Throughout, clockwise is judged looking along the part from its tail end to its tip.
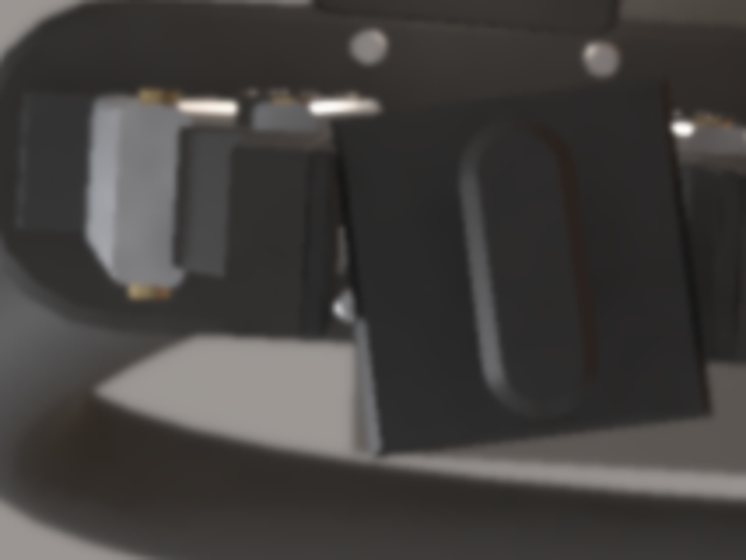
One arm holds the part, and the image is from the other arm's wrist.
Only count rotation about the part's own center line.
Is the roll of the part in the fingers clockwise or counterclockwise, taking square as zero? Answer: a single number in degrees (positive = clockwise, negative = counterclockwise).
10
